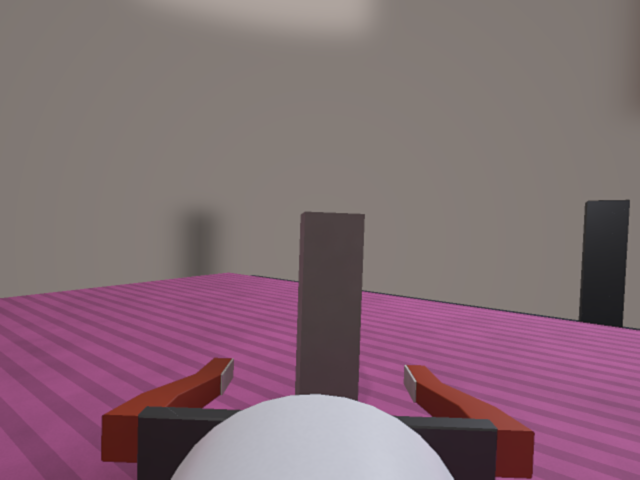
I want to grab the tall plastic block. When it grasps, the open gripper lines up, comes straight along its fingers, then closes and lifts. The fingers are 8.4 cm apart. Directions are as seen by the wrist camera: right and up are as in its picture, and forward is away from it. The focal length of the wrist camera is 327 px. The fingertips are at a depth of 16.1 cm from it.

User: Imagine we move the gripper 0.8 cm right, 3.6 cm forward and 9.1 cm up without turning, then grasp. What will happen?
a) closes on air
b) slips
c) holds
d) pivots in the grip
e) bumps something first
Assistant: a

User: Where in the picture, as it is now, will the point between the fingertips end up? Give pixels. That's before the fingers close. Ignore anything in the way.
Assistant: (332, 196)

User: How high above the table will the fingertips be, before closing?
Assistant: 13.2 cm

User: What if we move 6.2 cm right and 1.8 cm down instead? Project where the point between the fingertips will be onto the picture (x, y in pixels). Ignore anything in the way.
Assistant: (444, 407)

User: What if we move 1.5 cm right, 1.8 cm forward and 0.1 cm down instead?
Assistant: (346, 359)

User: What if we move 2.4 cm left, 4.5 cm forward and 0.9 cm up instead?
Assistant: (280, 327)

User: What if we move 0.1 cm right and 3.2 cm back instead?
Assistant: (321, 403)

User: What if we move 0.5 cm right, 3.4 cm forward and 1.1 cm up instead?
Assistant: (326, 330)

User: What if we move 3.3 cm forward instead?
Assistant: (318, 348)

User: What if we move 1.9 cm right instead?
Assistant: (356, 371)

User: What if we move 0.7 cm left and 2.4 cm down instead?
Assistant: (303, 419)
